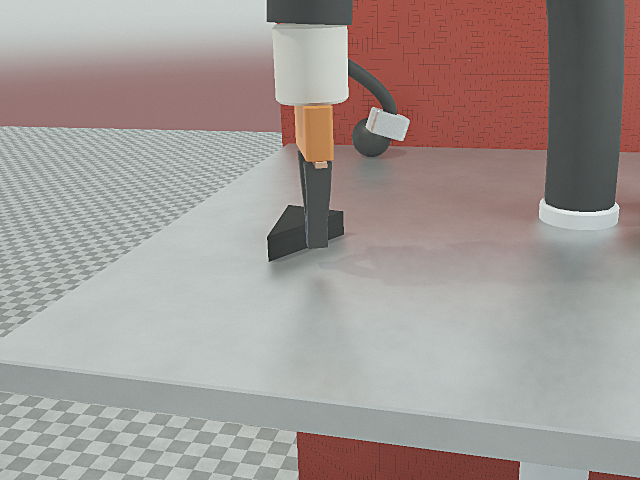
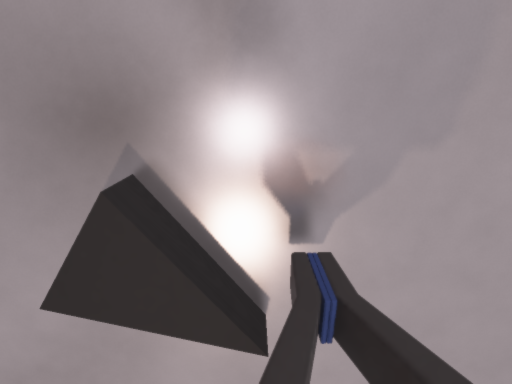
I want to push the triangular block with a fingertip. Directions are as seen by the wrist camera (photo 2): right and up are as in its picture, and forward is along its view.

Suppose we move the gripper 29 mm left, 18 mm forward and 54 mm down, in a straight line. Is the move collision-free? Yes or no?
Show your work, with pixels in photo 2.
Path of the gripper's tip: [310, 270] to [250, 355]
Height above the table: 22 mm to 22 mm
After 36 mm, a finger hits the triangular block at [256, 345].
Answer: No
